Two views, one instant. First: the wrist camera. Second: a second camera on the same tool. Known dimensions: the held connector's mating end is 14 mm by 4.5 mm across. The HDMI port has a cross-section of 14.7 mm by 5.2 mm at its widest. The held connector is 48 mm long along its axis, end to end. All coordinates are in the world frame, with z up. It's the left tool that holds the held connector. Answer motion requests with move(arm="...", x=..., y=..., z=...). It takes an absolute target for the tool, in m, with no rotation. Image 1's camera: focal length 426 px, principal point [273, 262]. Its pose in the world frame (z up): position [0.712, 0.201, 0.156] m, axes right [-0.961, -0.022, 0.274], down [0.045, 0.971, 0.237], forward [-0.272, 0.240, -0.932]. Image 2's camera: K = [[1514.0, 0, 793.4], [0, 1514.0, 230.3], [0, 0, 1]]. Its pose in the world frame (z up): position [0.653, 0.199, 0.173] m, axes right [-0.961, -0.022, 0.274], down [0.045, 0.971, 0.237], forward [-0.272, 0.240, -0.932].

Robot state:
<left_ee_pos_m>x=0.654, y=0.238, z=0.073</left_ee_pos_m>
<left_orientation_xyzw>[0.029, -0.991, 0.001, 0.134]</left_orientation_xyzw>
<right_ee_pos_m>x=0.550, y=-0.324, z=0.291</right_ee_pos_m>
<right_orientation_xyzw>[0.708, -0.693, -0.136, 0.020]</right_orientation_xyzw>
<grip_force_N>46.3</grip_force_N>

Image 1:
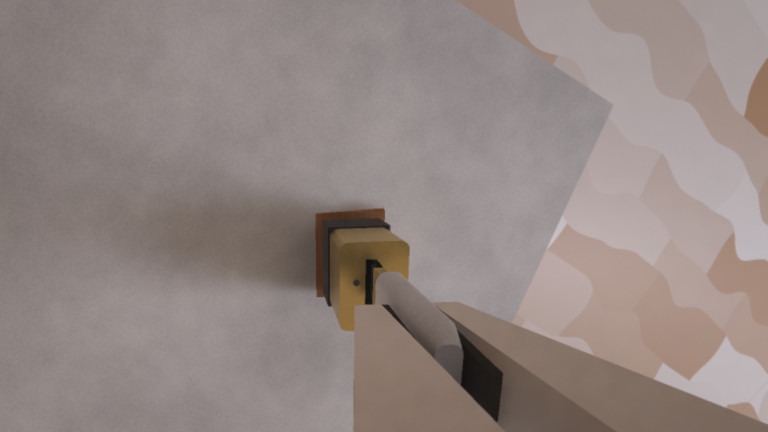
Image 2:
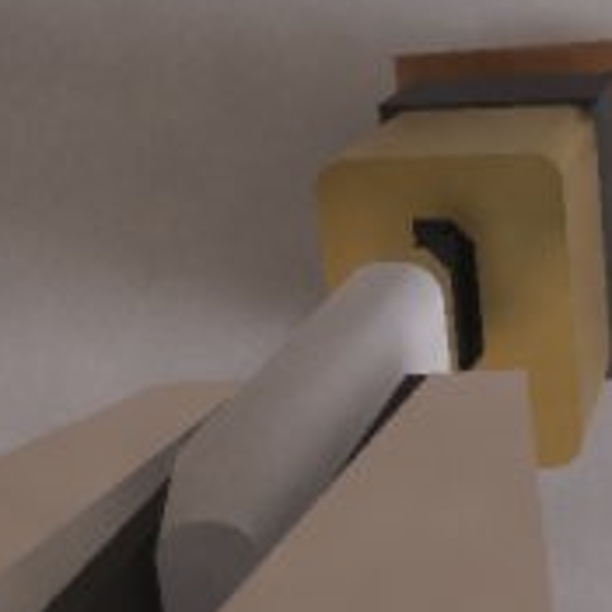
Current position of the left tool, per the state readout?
x=0.654, y=0.238, z=0.073
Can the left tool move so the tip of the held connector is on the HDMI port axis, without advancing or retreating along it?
move(arm="left", x=0.654, y=0.238, z=0.073)
